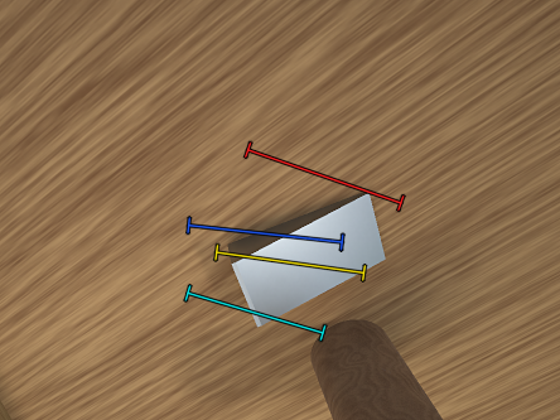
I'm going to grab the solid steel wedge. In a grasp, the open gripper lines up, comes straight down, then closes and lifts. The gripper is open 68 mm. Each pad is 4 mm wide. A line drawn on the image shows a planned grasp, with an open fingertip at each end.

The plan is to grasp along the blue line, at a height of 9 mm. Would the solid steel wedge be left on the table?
Yes
